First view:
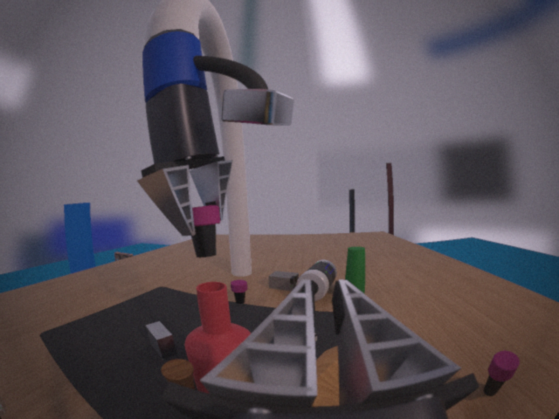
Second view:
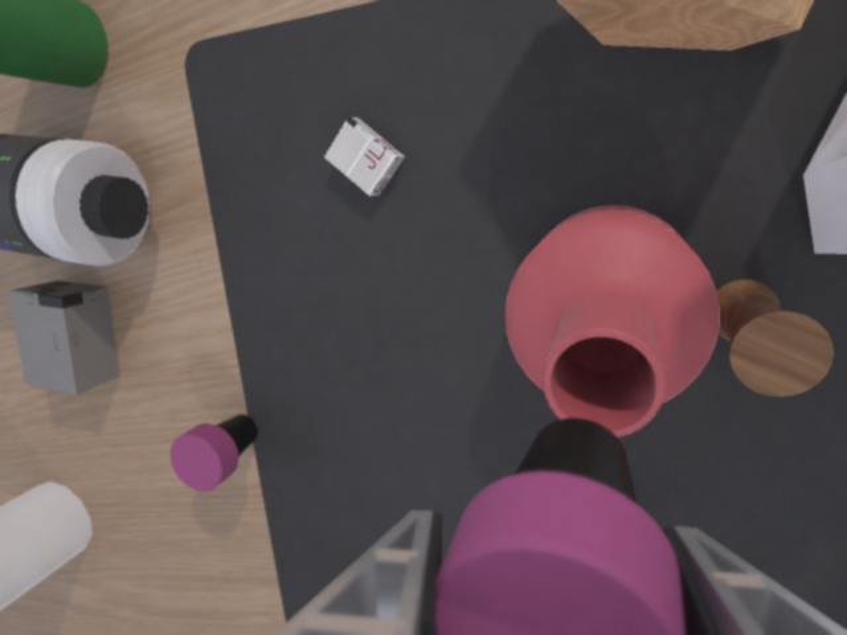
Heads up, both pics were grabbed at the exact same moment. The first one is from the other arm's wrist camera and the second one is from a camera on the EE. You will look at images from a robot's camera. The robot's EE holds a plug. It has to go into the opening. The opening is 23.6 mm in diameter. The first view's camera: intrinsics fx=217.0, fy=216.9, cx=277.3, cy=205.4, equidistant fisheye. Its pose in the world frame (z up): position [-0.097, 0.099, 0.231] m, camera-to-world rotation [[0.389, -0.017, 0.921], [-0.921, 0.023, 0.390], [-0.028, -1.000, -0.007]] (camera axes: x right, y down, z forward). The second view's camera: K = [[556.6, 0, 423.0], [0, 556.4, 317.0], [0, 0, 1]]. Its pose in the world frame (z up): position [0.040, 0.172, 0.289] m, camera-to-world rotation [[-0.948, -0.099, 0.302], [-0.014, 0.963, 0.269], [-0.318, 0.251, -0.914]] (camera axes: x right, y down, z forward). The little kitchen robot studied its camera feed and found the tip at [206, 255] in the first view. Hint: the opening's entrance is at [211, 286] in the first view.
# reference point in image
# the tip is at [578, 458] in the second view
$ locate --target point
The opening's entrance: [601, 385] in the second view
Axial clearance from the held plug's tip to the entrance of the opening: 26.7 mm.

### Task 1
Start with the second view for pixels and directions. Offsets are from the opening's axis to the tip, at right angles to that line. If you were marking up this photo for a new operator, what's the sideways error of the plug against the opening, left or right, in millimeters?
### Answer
Left, 3.2 mm

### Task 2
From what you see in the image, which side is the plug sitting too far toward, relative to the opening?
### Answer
The left

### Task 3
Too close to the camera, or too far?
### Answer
Too far.

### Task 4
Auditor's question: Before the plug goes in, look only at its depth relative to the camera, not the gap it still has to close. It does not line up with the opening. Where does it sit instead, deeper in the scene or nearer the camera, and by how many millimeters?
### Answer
Deeper in the scene, 5.3 mm

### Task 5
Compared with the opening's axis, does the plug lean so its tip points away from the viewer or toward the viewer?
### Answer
toward
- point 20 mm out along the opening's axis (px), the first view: [209, 264]
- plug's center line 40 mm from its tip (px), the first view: [201, 210]
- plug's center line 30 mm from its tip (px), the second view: [559, 575]
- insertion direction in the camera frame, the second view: [0.32, -0.25, 0.91]
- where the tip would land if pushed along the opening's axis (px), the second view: [585, 404]
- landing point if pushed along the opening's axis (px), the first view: [209, 284]

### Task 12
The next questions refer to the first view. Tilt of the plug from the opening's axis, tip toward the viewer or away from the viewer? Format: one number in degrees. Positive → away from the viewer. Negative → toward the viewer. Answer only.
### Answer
-4.8
